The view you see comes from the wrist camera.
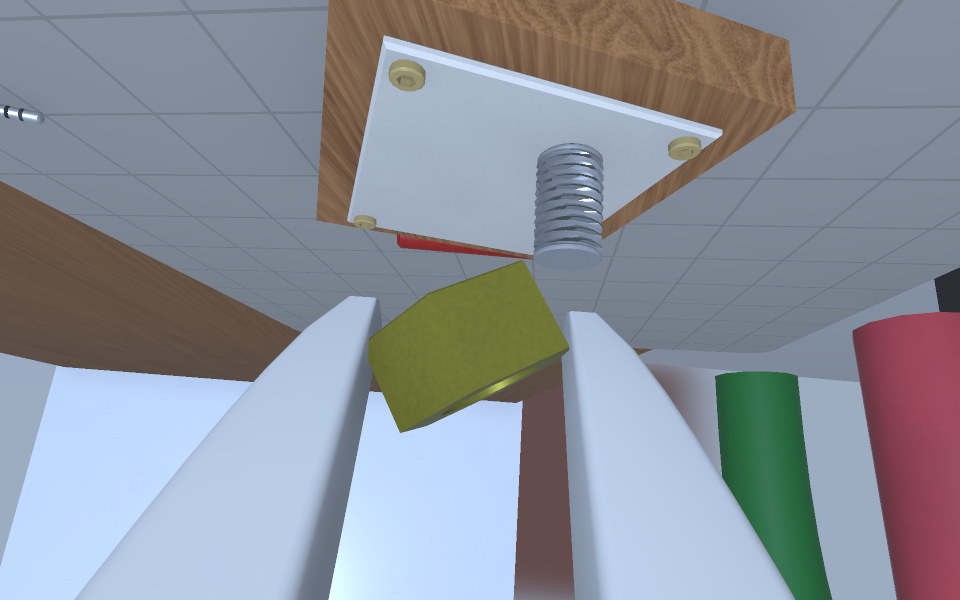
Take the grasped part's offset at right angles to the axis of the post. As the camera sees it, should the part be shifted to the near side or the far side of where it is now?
the far side
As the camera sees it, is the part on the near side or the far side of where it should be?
the near side
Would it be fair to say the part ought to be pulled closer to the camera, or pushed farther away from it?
pushed
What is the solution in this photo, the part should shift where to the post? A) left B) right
B
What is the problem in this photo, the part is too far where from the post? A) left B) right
A
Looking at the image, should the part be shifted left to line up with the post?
No
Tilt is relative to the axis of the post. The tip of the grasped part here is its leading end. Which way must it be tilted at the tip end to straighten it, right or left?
right
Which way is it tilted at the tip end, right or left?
left
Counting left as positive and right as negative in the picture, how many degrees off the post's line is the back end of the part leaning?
-29.7°
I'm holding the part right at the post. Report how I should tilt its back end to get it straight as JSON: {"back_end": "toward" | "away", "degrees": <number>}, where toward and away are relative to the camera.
{"back_end": "toward", "degrees": 3.8}
